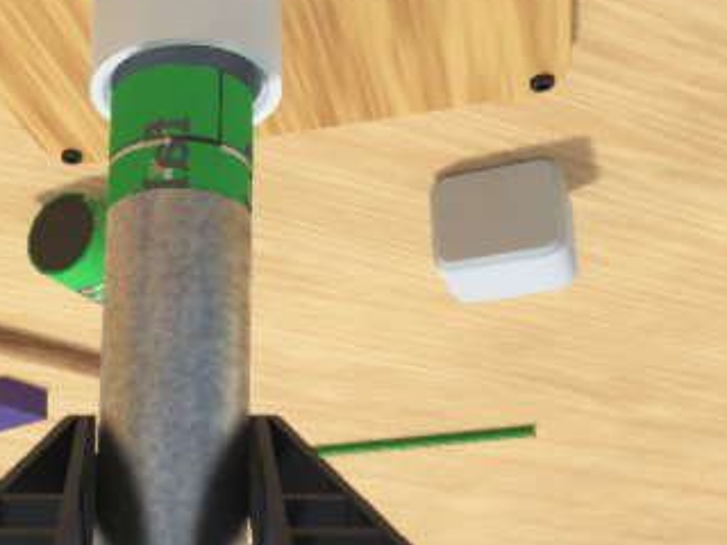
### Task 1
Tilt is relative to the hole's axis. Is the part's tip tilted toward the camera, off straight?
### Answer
Yes.
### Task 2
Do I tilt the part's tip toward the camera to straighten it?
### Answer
No.
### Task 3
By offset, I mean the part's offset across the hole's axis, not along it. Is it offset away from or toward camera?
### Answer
Toward
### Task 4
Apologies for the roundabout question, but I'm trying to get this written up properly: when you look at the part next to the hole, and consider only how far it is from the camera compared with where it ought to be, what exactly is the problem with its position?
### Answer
It's too close to the camera
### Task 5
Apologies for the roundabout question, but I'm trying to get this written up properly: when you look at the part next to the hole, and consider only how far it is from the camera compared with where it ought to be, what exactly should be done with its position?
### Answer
Move it farther from the camera
